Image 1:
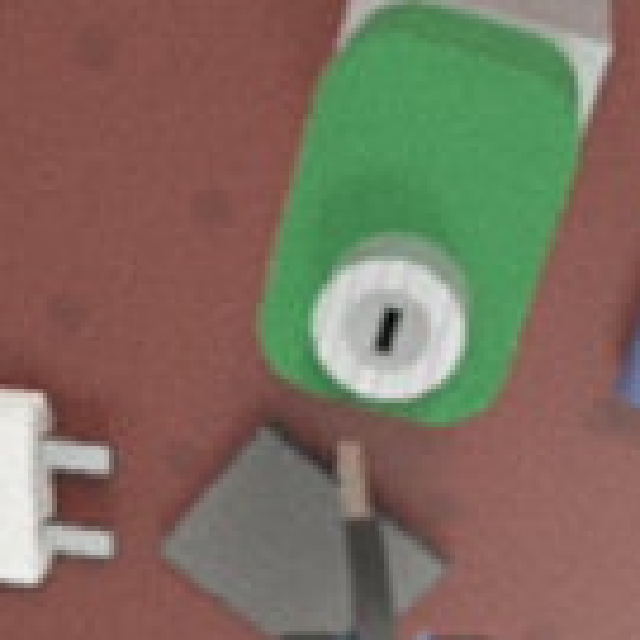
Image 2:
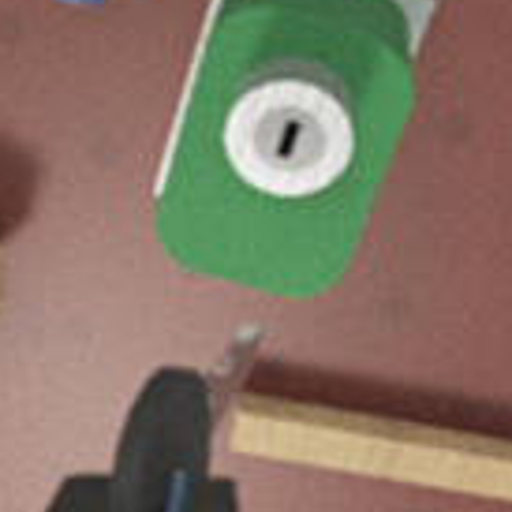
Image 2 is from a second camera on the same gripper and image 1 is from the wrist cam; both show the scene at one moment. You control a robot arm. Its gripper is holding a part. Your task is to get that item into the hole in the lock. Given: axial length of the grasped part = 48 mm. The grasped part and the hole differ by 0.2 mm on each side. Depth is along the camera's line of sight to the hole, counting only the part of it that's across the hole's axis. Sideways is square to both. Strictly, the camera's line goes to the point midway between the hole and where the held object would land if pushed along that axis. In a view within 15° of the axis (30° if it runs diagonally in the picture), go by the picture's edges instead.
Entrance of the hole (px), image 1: (387, 330)
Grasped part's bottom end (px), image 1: (348, 455)
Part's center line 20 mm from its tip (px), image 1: (362, 561)
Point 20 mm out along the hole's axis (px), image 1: (368, 389)
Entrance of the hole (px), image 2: (288, 139)
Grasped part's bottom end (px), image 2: (251, 332)
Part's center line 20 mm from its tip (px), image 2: (206, 408)
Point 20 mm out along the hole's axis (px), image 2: (280, 194)
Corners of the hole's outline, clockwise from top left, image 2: (287, 118), (302, 123), (289, 159), (274, 155)
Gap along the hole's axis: 50.0 mm
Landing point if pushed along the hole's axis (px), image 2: (277, 168)
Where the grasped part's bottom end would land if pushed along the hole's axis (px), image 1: (399, 292)

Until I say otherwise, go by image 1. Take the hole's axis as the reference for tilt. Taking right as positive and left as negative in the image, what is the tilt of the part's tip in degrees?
-12.7°

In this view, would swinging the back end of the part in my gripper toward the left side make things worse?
No

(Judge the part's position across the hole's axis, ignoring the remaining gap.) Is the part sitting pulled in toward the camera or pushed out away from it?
Pulled in toward the camera, 6.0 mm.

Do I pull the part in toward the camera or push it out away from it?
Push it out away from the camera, 6.0 mm.

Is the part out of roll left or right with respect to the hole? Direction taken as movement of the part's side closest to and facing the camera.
Left

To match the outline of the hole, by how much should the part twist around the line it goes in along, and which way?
Clockwise, 17.3°.
